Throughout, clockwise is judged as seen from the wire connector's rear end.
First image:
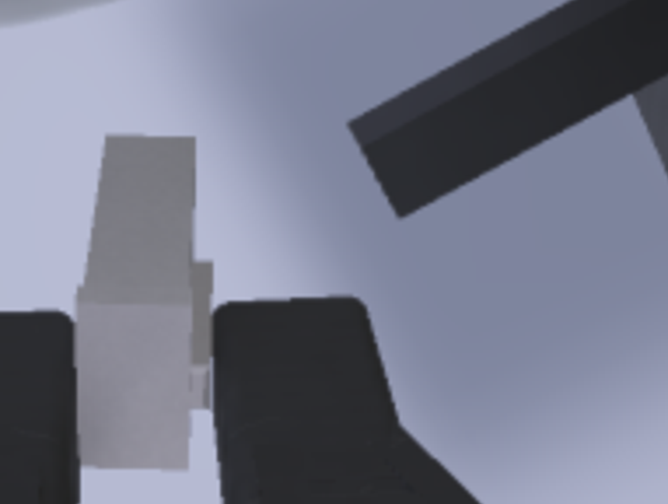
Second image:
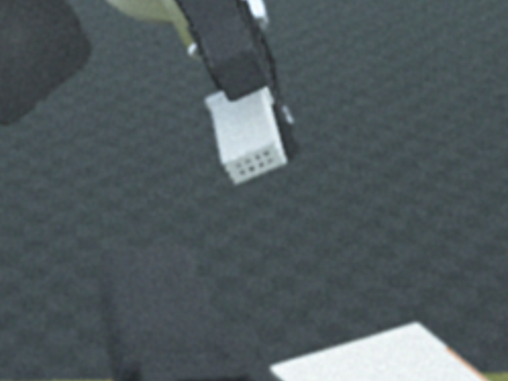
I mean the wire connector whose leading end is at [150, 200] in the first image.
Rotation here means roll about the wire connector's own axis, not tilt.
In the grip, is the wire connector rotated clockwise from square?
yes
